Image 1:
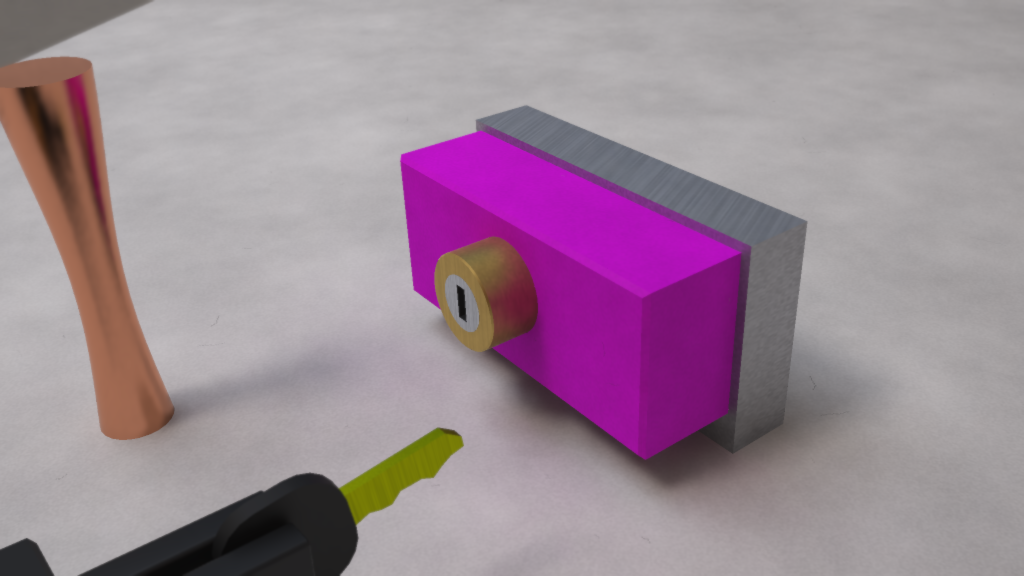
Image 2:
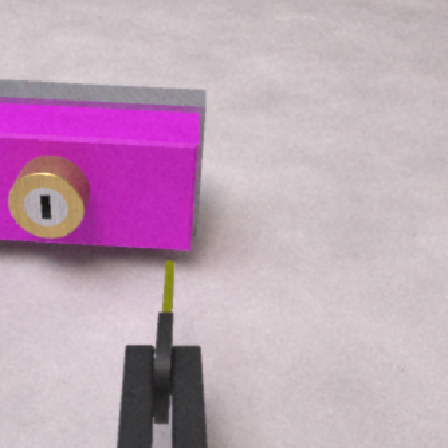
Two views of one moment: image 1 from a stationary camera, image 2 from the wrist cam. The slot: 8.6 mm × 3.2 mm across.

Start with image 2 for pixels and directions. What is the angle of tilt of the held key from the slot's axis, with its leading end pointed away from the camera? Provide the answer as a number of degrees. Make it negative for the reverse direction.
-8

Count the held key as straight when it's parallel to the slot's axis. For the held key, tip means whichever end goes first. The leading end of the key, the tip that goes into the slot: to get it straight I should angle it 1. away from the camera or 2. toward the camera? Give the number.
1

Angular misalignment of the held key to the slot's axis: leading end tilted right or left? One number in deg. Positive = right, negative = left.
-2

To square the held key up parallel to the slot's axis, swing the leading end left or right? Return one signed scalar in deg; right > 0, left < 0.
2

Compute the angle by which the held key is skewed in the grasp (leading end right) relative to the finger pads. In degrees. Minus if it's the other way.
3
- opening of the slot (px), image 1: (461, 303)
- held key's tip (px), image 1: (459, 438)
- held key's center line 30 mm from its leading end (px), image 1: (314, 529)
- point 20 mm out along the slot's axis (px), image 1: (384, 334)
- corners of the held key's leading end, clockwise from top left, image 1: (454, 430), (461, 436), (464, 445), (456, 439)
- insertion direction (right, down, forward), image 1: [0.80, -0.32, 0.51]
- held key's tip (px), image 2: (170, 263)
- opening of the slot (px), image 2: (45, 207)
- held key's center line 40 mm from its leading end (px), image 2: (162, 385)
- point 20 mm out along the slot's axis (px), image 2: (31, 242)
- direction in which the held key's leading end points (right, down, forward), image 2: [0.06, -0.64, 0.76]
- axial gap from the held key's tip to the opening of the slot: 27.5 mm
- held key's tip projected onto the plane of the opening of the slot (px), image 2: (174, 212)
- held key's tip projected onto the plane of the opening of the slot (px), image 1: (575, 381)

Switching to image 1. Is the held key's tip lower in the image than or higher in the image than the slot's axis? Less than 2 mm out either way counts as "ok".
lower

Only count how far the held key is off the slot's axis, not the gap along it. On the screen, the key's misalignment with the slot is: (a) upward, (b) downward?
(b) downward
